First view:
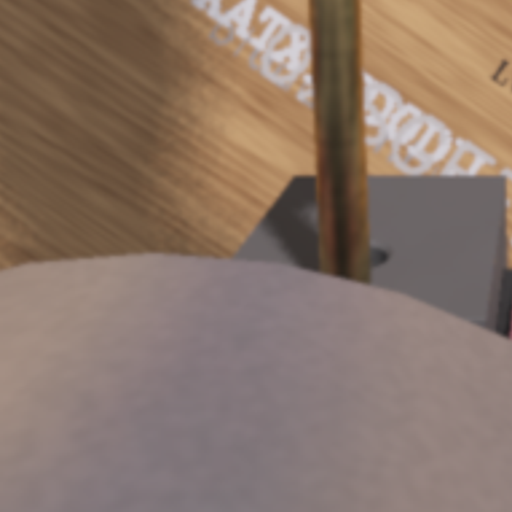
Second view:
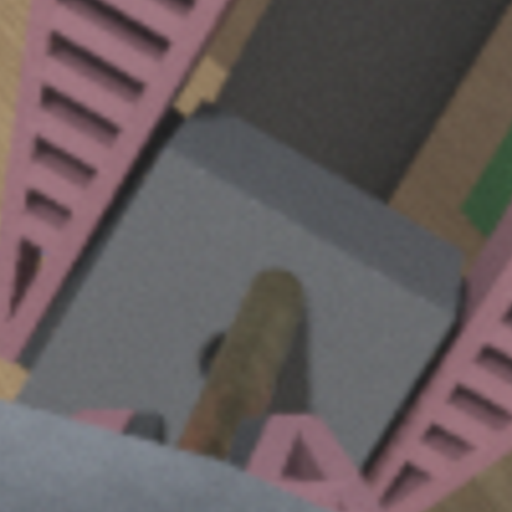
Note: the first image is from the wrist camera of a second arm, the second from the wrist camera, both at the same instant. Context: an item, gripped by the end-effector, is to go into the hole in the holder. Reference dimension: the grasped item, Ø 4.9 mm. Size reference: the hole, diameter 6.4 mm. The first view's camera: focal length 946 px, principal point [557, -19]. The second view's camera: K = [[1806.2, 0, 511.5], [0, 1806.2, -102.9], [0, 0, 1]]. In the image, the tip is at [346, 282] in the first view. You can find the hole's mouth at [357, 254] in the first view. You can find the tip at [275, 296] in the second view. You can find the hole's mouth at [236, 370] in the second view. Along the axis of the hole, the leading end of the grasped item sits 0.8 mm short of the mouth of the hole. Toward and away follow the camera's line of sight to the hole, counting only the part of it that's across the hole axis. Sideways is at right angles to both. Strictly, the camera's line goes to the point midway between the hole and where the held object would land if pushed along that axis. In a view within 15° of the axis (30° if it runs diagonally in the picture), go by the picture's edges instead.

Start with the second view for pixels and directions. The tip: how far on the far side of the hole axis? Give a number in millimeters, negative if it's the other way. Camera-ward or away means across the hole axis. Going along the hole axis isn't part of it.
-7.6
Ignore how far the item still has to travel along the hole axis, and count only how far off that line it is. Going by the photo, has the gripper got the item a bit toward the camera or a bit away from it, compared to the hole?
A bit toward the camera, 7.6 mm.
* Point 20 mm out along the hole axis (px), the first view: [350, 71]
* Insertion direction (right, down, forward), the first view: [0.00, 0.99, 0.16]
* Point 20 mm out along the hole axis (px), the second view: [189, 480]
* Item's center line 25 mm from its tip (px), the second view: [223, 425]
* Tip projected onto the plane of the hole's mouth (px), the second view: [277, 293]
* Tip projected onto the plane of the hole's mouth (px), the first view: [346, 289]
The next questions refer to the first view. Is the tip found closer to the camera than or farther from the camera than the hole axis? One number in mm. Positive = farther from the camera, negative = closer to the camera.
-7.6
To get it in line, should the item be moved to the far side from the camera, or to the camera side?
To the far side from the camera, 7.6 mm.
